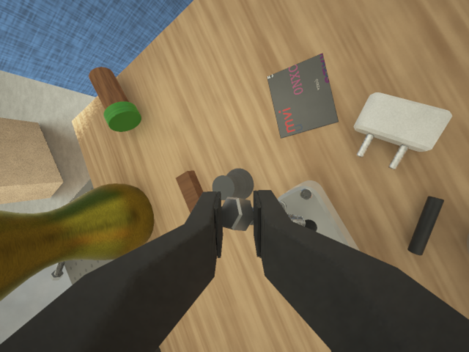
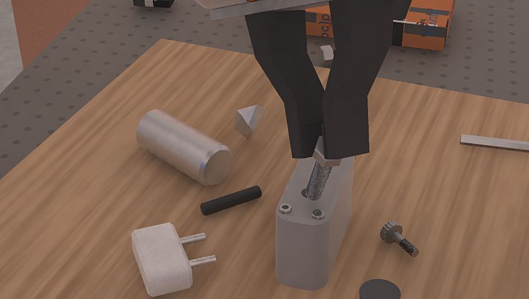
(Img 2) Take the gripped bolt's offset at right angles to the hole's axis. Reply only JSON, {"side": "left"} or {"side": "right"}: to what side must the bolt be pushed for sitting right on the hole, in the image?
{"side": "left"}
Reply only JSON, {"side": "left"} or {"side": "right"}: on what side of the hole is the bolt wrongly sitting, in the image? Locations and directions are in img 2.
{"side": "right"}
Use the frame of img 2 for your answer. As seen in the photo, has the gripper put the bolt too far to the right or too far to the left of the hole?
It has put it too far to the right.
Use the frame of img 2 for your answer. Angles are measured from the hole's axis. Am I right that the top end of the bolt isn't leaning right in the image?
No
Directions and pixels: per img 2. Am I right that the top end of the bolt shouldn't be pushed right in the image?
Yes
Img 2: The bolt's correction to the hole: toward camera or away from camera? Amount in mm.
Away from camera, 5.2 mm.
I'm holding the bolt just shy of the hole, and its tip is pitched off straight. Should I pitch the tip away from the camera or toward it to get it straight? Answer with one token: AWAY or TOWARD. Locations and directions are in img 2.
TOWARD
